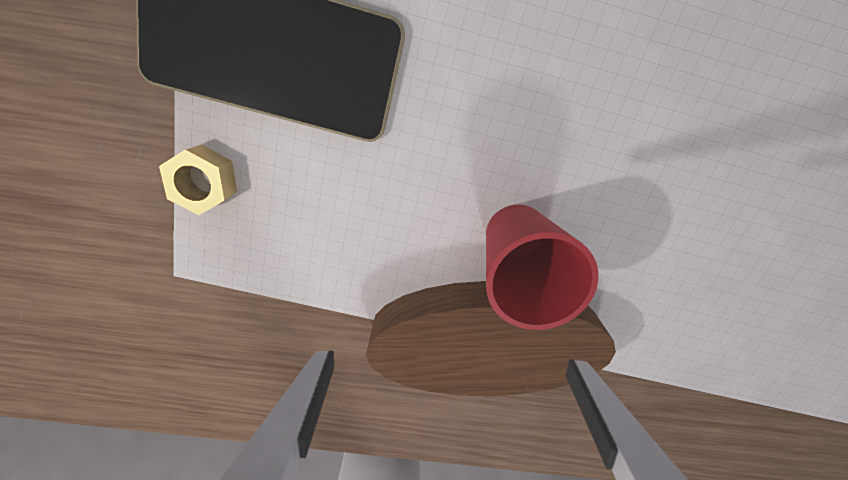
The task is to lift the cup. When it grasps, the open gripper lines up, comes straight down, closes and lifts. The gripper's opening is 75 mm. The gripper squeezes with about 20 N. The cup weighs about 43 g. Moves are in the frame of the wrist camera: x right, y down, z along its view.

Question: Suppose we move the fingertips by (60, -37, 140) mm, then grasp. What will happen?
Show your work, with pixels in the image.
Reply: Open fingertips: (470, 241) and (582, 245)
Their height above the table: 30 mm
Way in: clear.
The fingers overlap it by 47 mm from their tips.
Width at the pads: 58 mm
Once gripped, the pads press on it head-on.
Weight: about 43 g
Center of mass: (526, 253), 4 mm horizontally from the middle of where it's gripped
The pads can hold that.
Answer: It's held firmly, and lifts cleanly.
